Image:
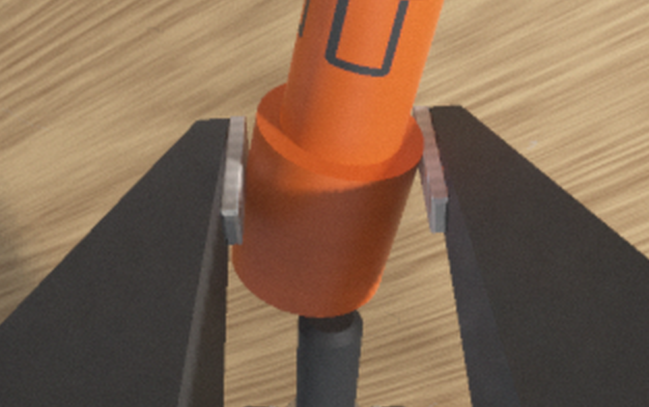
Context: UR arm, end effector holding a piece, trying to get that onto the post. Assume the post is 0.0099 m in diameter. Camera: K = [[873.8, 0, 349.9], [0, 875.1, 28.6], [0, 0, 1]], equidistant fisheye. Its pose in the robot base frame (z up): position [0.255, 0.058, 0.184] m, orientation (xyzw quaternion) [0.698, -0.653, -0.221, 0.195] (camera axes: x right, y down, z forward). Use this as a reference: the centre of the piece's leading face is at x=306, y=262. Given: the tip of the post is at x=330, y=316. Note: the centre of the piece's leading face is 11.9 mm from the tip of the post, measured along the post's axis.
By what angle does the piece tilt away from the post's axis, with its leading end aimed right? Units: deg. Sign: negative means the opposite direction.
-9.0
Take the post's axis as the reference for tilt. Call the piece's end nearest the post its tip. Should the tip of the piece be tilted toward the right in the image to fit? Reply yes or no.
yes
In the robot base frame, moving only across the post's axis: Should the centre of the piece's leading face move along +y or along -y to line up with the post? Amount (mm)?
-y, 3.9 mm
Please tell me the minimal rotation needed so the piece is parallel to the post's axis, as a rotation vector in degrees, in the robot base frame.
[1, -1, 9]
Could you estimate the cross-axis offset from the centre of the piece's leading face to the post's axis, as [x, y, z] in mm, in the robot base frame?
[-0.1, -3.9, -0.8]
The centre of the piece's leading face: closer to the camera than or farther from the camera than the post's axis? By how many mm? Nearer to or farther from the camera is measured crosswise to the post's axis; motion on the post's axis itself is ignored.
closer, 0.6 mm
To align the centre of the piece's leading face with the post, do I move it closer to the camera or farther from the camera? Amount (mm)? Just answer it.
farther, 0.6 mm
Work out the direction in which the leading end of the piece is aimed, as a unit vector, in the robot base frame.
[-0.98, 0.16, 0.11]
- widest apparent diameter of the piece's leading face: 152 px
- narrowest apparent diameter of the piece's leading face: 103 px
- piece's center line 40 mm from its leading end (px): x=370, y=13
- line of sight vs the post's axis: 42.4°
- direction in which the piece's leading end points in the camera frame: [-0.21, 0.86, 0.47]
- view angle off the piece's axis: 46.6°
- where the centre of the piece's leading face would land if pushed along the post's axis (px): x=304, y=318
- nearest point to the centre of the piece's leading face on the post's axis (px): x=334, y=260
